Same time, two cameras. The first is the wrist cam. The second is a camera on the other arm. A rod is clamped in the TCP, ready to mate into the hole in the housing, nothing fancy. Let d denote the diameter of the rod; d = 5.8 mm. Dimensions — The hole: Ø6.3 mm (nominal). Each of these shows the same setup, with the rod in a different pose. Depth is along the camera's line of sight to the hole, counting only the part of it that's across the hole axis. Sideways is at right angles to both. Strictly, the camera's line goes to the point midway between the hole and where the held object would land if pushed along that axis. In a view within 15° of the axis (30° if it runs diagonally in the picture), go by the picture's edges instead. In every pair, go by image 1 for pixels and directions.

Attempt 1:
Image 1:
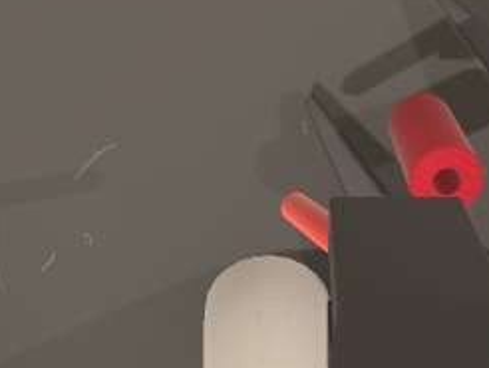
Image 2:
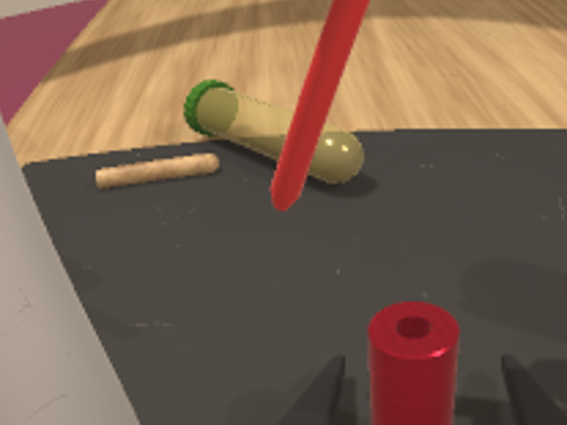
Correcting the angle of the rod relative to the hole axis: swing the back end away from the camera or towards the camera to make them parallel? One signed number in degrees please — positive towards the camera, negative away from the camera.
-6
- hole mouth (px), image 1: [446, 181]
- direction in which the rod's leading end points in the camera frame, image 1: [-0.32, -0.27, 0.91]

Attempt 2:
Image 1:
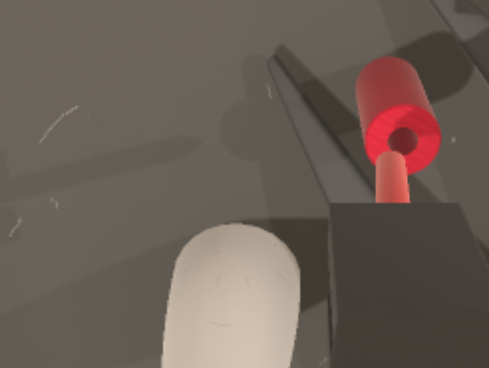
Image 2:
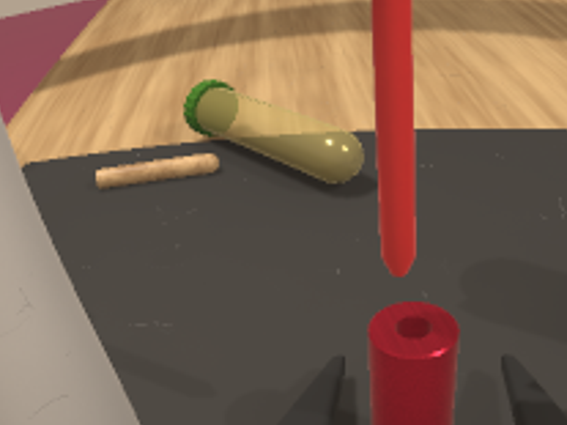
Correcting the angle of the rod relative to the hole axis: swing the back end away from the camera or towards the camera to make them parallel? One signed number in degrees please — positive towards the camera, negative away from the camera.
-4
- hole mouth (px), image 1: [402, 141]
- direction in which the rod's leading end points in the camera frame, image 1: [0.08, -0.43, 0.90]

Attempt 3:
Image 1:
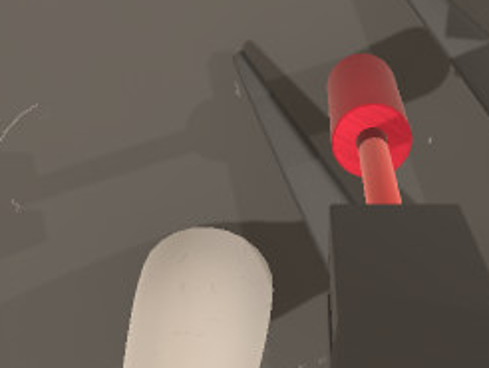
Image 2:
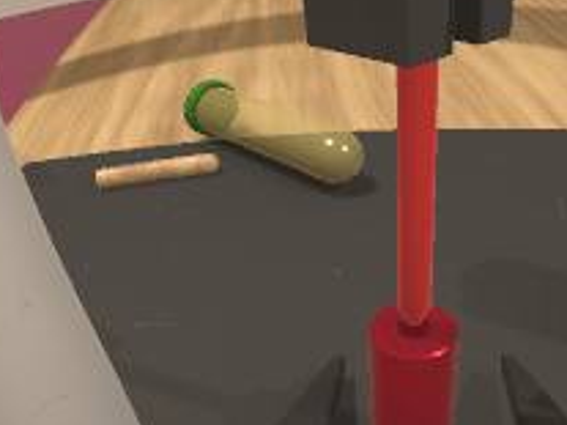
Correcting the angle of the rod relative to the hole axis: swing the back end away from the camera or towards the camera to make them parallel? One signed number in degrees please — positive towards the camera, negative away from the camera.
0
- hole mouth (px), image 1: [371, 142]
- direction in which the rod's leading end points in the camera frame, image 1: [0.01, -0.47, 0.88]

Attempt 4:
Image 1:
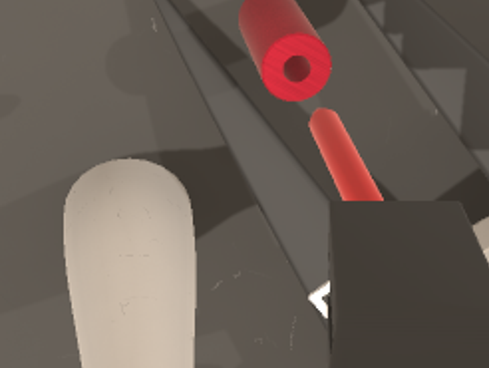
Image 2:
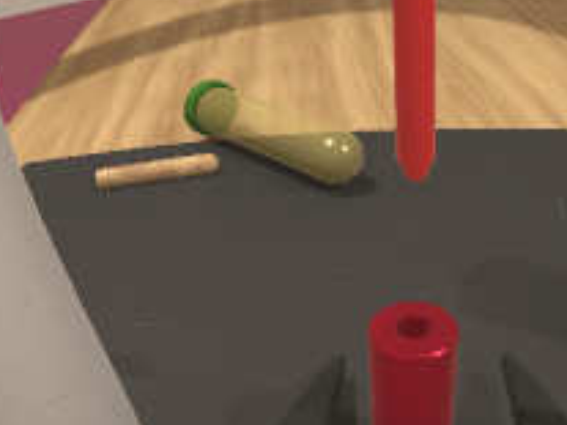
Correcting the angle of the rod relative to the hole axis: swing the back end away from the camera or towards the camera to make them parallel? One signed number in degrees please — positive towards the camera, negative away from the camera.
2
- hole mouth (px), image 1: [296, 68]
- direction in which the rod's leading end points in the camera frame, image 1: [-0.20, -0.57, 0.80]

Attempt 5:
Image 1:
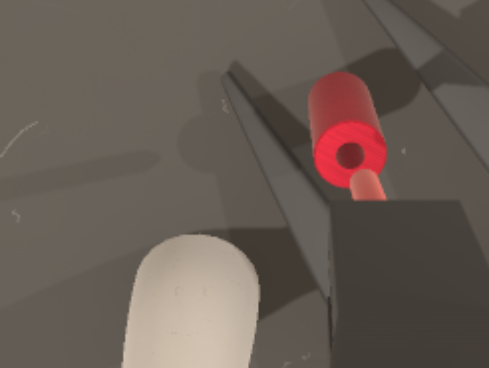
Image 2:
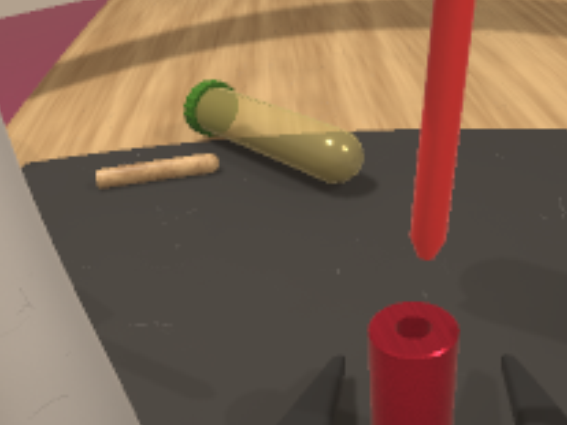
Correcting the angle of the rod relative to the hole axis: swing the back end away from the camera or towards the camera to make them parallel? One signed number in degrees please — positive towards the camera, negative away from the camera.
-7
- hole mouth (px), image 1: [350, 155]
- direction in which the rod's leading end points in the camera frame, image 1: [-0.03, -0.36, 0.93]
